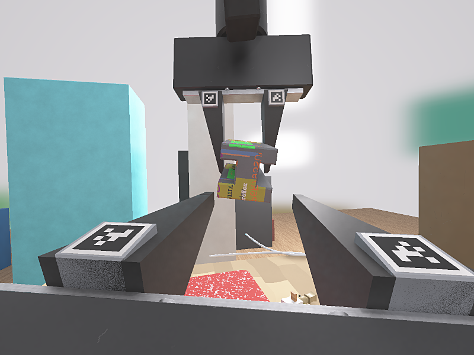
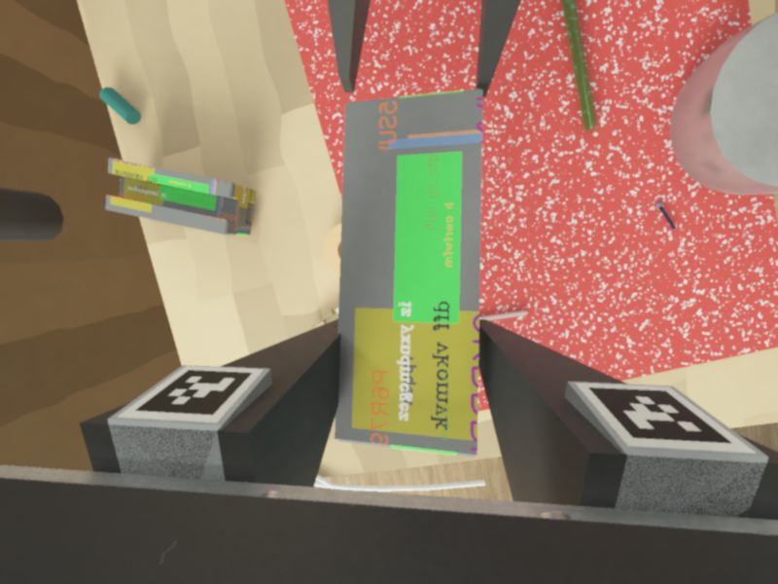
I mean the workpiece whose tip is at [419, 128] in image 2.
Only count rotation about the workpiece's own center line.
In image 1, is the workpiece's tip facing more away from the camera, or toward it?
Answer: Toward
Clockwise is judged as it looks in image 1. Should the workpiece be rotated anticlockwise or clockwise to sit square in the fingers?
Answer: Anticlockwise
